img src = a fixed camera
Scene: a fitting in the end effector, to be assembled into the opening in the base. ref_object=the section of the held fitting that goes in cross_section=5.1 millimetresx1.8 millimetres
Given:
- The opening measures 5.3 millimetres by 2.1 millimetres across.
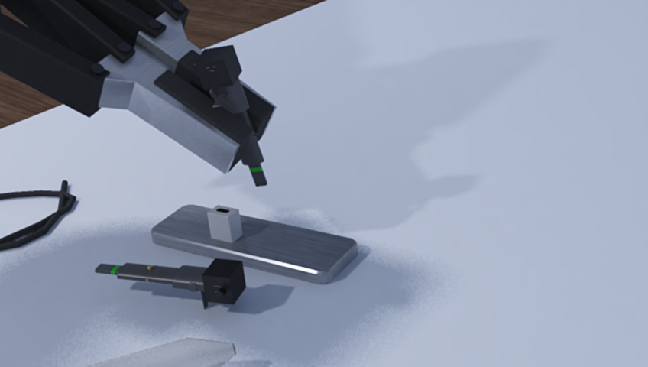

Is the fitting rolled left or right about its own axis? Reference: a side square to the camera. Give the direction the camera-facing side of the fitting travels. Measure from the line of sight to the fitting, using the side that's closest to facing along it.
left
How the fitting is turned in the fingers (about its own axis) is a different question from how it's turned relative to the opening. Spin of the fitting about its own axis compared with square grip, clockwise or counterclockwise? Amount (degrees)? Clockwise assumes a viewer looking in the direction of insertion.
Can't tell exactly from this view: probably between 8.0° clockwise and 27.0° counterclockwise. A closer look or another angle would help.
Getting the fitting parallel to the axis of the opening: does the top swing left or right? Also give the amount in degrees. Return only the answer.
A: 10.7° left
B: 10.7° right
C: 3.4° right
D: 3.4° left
B
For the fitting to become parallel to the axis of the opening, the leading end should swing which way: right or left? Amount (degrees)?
10.7° left
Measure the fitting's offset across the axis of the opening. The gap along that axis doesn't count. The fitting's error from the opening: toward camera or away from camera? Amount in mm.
Toward camera, 6 mm.
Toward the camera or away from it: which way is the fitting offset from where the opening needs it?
Toward
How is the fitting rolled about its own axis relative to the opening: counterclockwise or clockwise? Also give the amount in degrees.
Hard to tell from this view: probably between 12.0° clockwise and 24.0° counterclockwise. A closer look or another angle would help.
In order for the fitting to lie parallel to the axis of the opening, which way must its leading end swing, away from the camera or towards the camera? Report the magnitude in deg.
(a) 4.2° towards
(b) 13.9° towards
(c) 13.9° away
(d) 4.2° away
a
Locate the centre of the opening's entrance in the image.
(222, 210)
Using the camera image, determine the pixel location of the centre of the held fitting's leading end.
(261, 184)
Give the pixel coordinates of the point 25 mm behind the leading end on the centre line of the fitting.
(241, 129)
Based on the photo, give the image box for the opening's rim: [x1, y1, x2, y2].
[216, 208, 228, 212]
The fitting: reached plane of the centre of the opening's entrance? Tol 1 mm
no
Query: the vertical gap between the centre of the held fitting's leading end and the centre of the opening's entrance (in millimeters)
11
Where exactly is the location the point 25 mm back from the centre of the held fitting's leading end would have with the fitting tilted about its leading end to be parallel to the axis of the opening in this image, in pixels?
(253, 124)
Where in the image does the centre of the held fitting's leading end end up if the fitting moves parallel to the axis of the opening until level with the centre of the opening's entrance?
(265, 211)
